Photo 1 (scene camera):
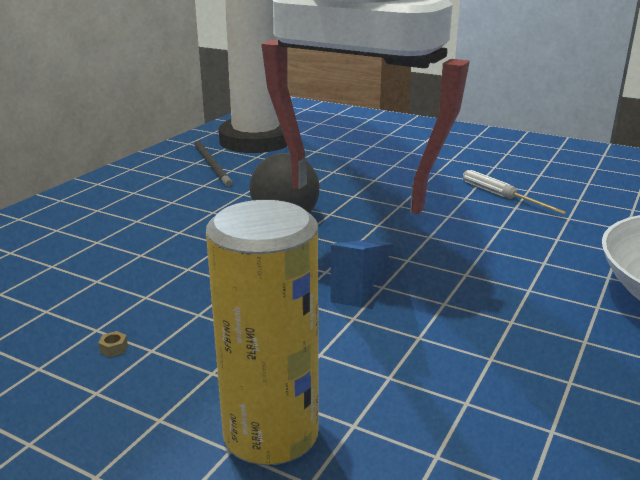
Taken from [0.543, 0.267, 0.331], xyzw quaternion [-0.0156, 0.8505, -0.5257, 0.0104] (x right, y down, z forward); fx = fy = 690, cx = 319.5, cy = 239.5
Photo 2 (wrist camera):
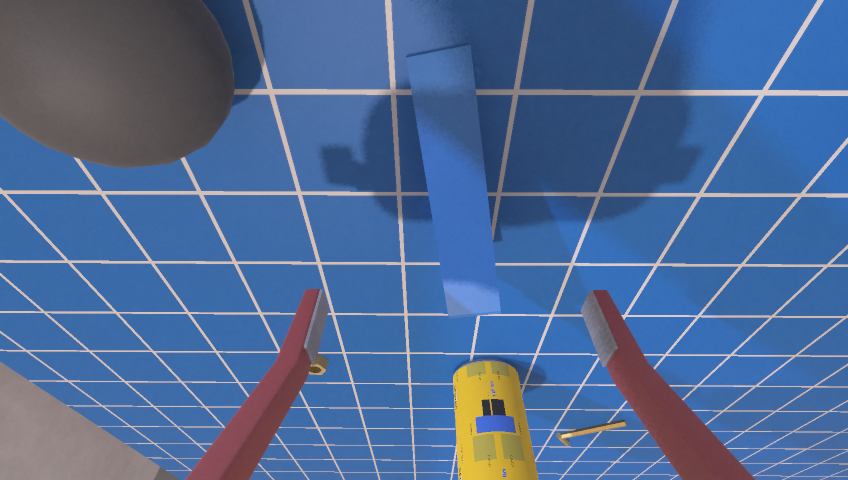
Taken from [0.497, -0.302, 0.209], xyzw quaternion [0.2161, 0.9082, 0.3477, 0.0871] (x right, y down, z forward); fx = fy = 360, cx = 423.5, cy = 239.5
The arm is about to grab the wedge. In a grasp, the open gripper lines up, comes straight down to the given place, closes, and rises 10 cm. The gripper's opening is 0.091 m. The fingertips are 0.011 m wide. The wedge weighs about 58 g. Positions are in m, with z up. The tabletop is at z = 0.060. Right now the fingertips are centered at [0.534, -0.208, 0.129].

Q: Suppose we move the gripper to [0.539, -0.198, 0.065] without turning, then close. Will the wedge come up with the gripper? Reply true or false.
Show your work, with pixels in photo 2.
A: Open fingertips: [356, 213] and [537, 214]
Their height above the table: 0.005 m
Way in: clear.
The fingers overlap it by 0.034 m from their tips.
Width at the pads: 0.025 m
Once gripped, the pads press on it about 5° from head-on.
Weight: about 58 g
Center of mass: [461, 213], 0.009 m horizontally from the middle of where it's gripped
The pads can hold that.
Answer: true
